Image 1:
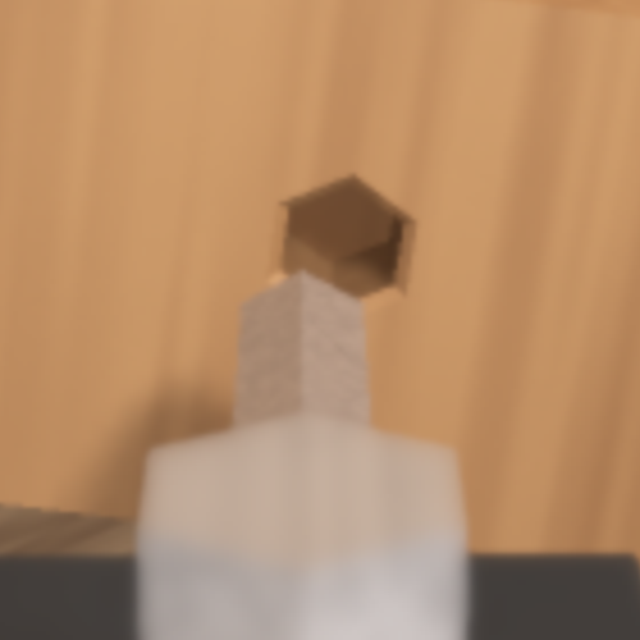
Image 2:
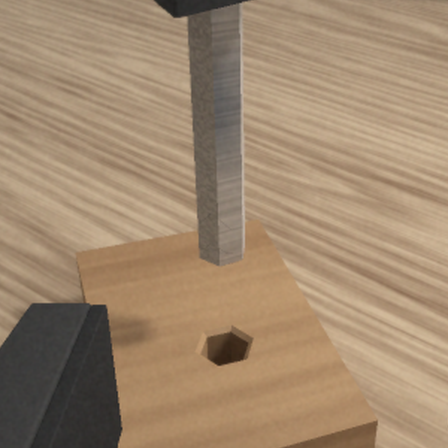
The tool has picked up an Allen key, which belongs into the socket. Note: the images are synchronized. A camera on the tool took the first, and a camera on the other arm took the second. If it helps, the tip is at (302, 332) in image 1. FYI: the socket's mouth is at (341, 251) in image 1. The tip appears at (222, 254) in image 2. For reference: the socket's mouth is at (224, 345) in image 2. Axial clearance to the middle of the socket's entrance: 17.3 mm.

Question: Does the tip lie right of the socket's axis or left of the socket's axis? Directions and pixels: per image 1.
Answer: left
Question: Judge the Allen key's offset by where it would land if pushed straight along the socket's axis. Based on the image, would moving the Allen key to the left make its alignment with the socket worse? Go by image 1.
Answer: Yes
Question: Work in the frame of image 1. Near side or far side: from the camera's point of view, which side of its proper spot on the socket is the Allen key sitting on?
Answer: Near side
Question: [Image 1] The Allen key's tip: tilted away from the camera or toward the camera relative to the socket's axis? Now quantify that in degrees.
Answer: 0 degrees
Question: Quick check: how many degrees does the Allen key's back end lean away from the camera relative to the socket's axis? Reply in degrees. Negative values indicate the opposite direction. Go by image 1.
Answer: 0
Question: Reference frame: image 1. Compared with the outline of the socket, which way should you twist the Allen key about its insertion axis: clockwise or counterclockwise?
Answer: Twist it clockwise.
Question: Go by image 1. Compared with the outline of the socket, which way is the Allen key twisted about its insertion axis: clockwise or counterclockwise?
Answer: It's twisted counterclockwise.
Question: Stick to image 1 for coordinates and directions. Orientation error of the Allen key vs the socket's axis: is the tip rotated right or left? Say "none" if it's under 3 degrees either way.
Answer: none
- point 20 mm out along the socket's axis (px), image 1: (347, 370)
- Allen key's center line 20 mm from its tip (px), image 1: (302, 481)
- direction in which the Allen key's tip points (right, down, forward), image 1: [-0.02, -0.34, 0.94]
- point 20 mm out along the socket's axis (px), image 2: (221, 250)
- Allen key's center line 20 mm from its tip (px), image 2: (219, 144)
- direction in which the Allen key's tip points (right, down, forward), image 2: [-0.03, 0.84, 0.54]
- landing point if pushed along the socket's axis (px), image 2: (225, 333)
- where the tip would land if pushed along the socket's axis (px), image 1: (301, 233)
